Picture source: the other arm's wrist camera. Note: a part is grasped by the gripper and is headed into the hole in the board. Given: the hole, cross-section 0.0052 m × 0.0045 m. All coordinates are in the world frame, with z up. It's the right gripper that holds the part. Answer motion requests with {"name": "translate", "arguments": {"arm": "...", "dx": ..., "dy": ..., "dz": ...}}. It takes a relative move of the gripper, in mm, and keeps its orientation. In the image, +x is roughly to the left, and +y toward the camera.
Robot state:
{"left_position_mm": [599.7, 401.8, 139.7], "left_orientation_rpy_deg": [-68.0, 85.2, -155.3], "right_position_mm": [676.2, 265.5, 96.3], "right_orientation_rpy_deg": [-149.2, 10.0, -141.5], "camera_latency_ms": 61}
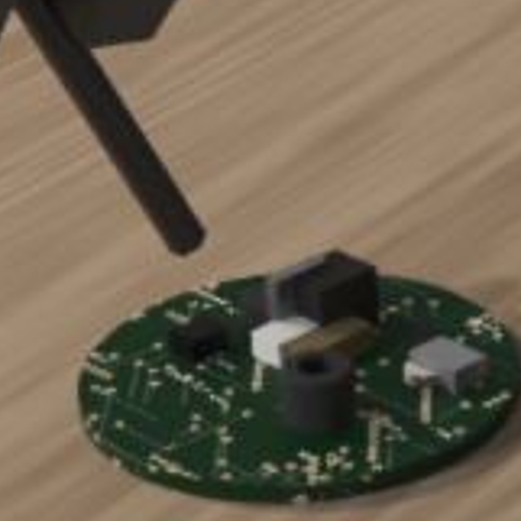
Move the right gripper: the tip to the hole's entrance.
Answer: {"name": "translate", "arguments": {"arm": "right", "dx": -12.9, "dy": -10.4, "dz": -21.6}}

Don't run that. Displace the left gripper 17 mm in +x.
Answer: {"name": "translate", "arguments": {"arm": "left", "dx": 17.0, "dy": 0.0, "dz": 0.0}}
